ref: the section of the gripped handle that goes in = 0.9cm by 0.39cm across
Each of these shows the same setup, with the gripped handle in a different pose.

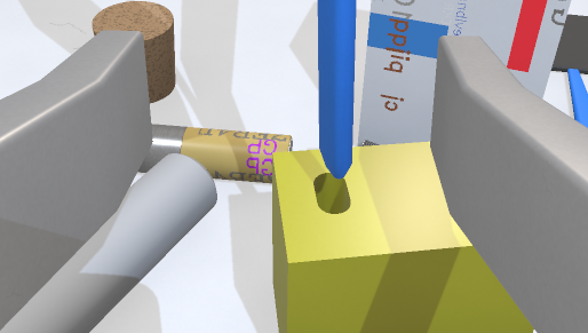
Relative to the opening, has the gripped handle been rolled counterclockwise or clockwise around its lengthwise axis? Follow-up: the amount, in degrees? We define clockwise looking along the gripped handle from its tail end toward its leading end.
counterclockwise, 18.9°

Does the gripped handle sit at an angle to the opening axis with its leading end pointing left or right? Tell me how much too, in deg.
right, 2.7°

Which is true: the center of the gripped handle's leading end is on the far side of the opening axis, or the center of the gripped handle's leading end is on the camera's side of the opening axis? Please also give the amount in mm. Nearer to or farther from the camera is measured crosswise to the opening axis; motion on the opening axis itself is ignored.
camera's side, 1.4 mm

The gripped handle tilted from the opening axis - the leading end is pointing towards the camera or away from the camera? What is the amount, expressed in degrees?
towards, 0.4°

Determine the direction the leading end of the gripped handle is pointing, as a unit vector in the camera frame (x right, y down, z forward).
[0.00, 0.80, 0.61]

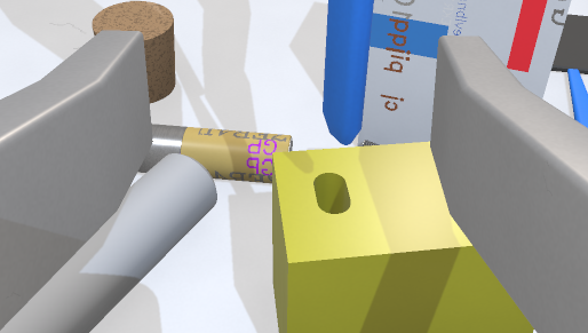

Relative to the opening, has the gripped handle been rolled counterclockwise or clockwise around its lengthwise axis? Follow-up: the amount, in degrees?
counterclockwise, 26.2°

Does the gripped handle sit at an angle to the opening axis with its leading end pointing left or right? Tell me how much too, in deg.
0.0°

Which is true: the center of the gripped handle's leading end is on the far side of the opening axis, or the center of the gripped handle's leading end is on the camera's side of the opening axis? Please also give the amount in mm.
camera's side, 5.7 mm

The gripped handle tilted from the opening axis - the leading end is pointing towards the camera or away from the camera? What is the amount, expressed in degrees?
0.0°

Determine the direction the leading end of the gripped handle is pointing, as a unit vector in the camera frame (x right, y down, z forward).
[-0.05, 0.79, 0.61]

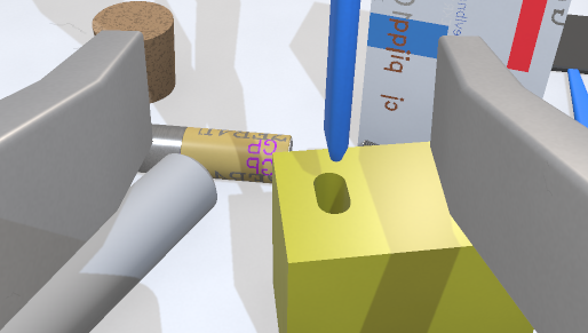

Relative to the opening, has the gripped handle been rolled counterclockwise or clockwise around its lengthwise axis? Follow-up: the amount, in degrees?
0.0°

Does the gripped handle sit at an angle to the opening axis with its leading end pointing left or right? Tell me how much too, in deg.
0.0°

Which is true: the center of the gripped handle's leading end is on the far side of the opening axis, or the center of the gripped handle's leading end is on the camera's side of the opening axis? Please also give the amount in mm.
0.0 mm

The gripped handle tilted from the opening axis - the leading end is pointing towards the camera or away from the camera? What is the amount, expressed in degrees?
0.0°

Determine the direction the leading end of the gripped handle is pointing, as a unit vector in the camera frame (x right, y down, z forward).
[-0.05, 0.79, 0.61]

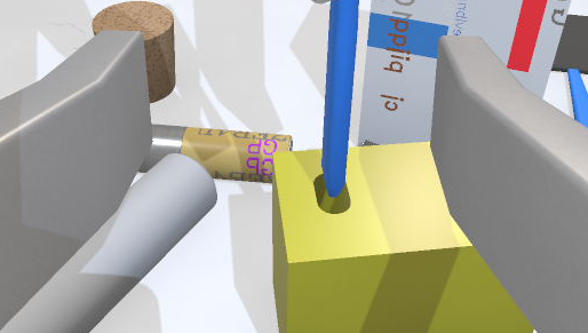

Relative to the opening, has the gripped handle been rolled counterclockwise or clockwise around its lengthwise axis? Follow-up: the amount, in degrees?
0.0°

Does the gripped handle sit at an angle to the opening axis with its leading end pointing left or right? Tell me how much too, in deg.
0.0°

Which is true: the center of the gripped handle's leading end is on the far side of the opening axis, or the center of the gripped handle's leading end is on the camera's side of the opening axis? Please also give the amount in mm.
far side, 0.4 mm

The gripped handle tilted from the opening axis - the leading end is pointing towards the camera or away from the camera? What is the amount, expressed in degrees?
towards, 0.2°

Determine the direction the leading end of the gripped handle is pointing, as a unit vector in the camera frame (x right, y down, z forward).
[-0.05, 0.79, 0.61]

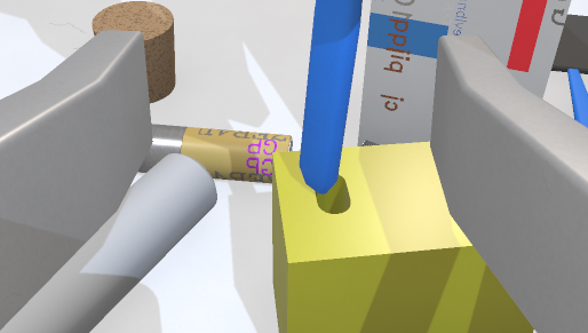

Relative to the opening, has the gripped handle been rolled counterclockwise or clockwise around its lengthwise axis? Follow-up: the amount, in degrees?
counterclockwise, 38.9°

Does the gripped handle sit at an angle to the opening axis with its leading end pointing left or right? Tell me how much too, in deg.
left, 3.0°

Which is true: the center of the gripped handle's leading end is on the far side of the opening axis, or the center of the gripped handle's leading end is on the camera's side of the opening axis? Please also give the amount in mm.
camera's side, 0.2 mm

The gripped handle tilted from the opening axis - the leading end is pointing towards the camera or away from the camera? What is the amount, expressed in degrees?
away, 0.2°

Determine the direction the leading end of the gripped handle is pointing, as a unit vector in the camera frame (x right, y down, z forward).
[-0.10, 0.78, 0.61]

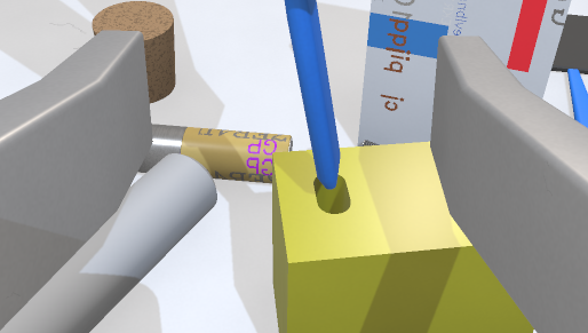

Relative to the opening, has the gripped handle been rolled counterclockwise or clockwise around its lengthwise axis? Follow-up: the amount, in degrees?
clockwise, 16.4°

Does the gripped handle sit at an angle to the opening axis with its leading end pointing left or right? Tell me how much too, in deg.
right, 9.6°

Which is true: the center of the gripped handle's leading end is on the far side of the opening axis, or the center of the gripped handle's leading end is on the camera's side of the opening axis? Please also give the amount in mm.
camera's side, 1.9 mm

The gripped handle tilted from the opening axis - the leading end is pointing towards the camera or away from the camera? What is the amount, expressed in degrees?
away, 2.6°

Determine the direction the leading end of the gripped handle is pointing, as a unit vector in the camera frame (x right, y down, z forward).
[0.12, 0.76, 0.64]

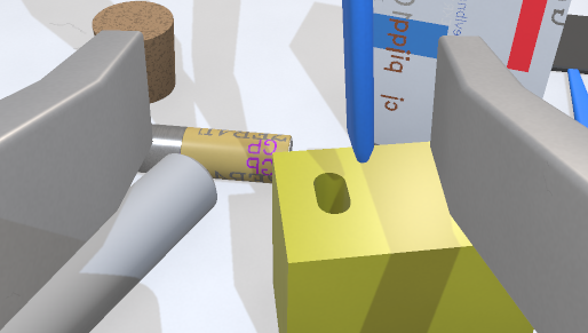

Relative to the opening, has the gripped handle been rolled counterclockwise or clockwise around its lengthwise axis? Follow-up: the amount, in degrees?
counterclockwise, 3.2°

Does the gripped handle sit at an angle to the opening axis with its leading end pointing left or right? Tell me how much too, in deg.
right, 5.3°

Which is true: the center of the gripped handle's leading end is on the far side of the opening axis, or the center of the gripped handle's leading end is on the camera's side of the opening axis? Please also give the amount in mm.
camera's side, 0.6 mm

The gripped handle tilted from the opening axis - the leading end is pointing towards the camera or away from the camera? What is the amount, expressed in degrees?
towards, 0.2°

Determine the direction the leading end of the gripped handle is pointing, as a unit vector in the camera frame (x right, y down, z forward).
[0.04, 0.80, 0.60]

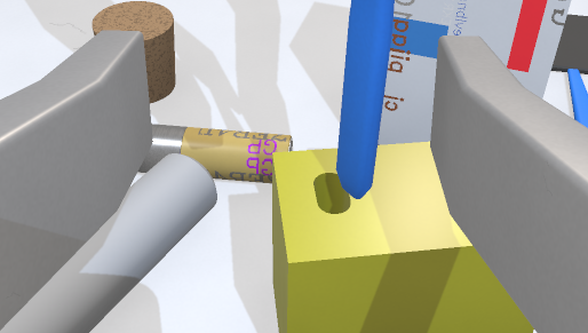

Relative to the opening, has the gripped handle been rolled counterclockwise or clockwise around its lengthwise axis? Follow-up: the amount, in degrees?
counterclockwise, 31.1°

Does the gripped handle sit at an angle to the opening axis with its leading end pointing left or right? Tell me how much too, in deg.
left, 0.6°

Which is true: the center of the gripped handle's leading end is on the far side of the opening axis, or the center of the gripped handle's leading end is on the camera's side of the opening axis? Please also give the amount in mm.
far side, 0.7 mm

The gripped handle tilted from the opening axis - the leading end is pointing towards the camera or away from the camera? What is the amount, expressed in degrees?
0.0°

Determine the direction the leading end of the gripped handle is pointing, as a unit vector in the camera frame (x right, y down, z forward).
[-0.06, 0.79, 0.61]
